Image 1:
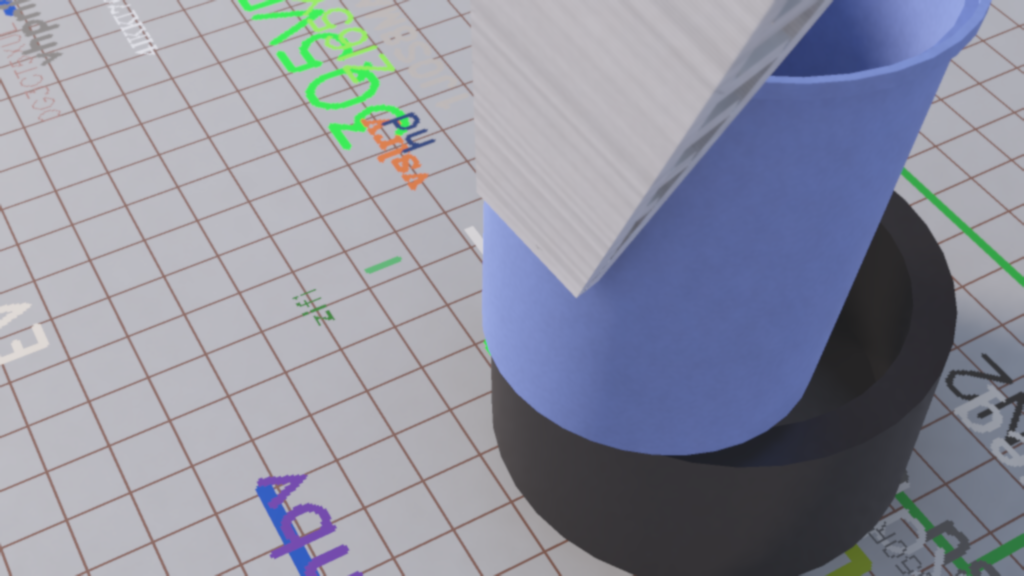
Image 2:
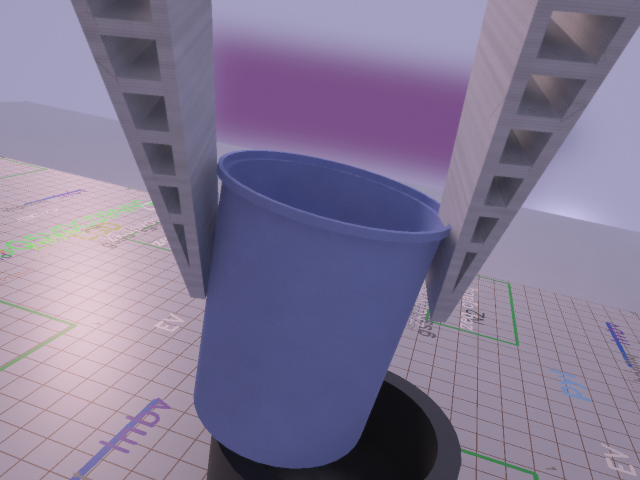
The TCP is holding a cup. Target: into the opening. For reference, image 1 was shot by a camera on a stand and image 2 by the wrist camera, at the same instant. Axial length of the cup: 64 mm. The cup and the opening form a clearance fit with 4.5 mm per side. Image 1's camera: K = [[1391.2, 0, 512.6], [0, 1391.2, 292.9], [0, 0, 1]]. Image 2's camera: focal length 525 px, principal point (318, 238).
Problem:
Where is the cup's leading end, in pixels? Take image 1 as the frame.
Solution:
(648, 321)
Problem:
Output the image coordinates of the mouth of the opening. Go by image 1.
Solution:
(721, 275)
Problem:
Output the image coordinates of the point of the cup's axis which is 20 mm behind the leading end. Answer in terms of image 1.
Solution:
(671, 218)
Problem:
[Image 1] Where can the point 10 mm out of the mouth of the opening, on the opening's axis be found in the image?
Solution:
(729, 228)
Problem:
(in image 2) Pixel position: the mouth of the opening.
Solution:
(337, 420)
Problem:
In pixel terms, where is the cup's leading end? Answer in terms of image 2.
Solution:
(280, 402)
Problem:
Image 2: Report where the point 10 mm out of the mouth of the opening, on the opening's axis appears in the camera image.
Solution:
(343, 390)
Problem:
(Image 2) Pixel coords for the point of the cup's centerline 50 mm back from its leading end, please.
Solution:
(323, 239)
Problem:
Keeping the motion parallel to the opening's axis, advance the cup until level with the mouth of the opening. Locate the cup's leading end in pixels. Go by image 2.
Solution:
(278, 411)
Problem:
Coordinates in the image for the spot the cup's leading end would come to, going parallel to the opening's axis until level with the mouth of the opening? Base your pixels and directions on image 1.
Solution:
(647, 336)
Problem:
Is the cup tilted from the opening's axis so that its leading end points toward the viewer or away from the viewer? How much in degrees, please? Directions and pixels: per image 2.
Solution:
away, 1°
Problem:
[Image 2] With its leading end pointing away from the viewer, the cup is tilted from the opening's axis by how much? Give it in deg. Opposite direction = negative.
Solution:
1
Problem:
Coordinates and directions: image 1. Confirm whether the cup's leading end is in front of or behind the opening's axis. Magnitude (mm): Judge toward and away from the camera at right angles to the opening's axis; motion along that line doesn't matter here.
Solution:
in front, 14.1 mm
